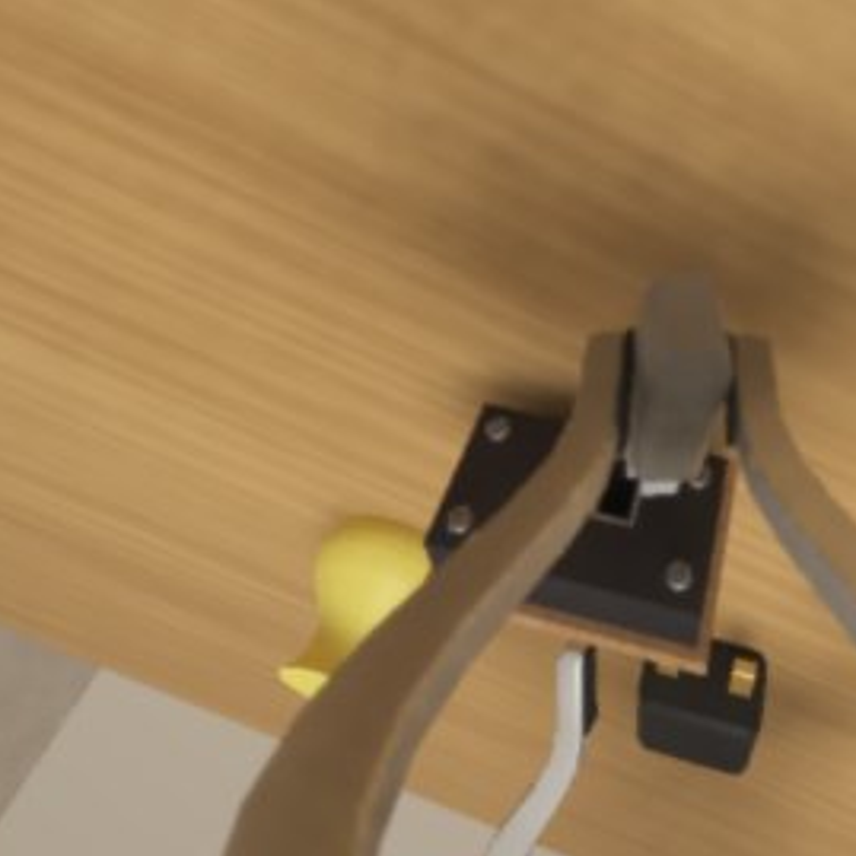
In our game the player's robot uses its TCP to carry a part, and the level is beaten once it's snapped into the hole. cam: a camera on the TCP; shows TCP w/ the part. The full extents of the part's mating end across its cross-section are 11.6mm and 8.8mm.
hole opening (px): x=620, y=487
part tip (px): x=655, y=462
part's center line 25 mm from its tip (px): x=668, y=406
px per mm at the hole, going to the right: 4.9
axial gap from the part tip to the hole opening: 13.1 mm
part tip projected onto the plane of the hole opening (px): x=654, y=495

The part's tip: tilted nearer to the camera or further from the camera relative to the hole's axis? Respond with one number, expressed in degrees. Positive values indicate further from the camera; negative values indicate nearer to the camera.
8

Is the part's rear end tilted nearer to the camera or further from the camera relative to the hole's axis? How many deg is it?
8 degrees nearer

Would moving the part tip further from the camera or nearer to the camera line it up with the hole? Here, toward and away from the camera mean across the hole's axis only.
further

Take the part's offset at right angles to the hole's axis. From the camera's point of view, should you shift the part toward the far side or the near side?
The far side

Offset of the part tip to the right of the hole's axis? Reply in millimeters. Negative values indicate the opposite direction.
6.9

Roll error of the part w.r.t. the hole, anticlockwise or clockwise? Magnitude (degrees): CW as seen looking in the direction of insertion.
19 degrees anticlockwise

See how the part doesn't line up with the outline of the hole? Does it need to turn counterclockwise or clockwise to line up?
clockwise

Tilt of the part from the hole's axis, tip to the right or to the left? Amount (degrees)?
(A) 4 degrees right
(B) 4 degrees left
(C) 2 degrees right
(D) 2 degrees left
B

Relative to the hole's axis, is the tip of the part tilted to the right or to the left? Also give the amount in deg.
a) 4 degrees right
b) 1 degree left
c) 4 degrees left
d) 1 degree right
c
